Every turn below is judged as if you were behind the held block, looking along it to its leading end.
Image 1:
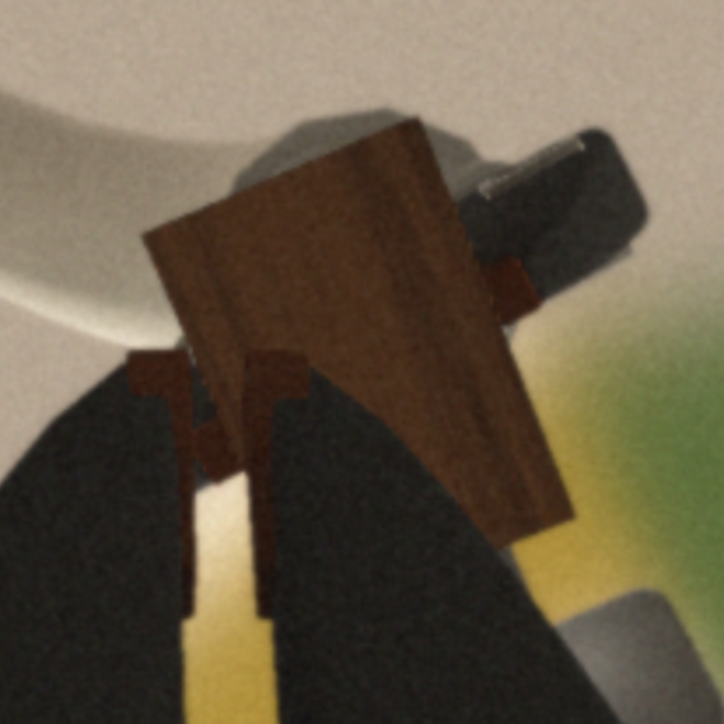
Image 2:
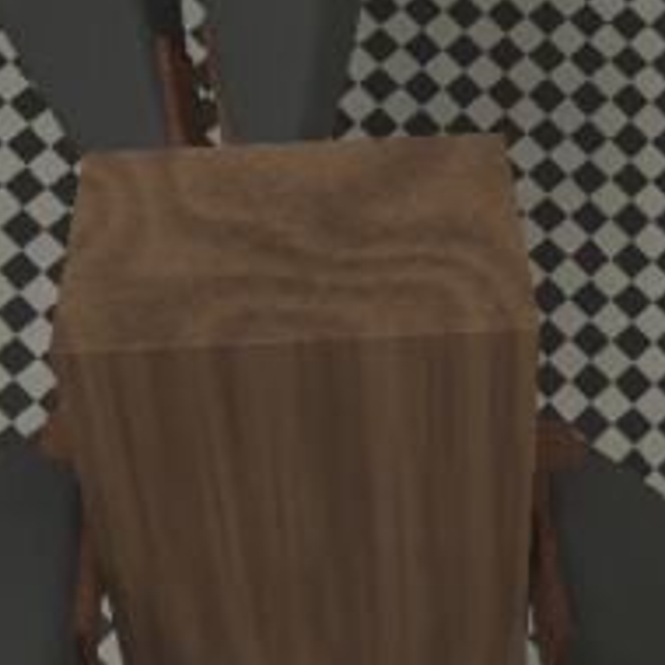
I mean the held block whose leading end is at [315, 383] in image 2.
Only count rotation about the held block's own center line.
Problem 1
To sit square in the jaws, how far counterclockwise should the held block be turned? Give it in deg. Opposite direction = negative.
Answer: -7
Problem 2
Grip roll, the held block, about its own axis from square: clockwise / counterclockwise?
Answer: counterclockwise
